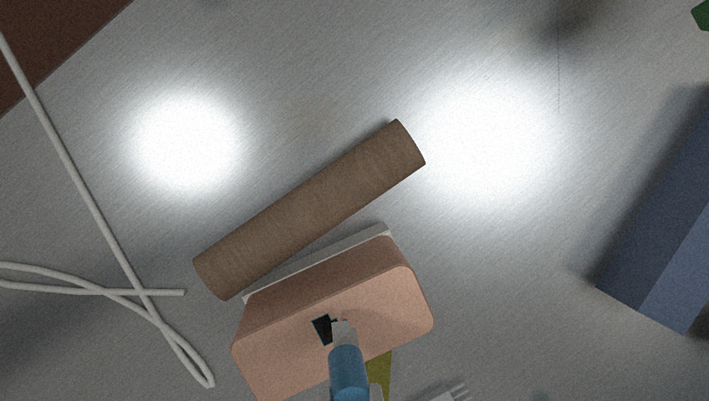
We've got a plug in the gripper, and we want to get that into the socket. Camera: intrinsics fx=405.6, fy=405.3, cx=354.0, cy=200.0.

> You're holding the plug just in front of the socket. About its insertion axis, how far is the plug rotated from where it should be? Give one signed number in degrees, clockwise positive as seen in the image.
+20°
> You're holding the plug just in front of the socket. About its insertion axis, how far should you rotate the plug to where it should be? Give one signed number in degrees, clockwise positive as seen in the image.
-20°
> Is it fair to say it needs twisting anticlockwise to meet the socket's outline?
Yes
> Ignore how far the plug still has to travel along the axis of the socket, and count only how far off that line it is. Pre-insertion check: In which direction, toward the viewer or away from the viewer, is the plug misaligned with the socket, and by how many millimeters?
Toward the viewer, 2.7 mm
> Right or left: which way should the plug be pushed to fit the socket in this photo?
It should be pushed to the left.
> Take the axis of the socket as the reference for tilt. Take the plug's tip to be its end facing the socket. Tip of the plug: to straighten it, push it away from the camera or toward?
Away
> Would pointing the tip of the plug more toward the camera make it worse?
Yes
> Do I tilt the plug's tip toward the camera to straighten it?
No.
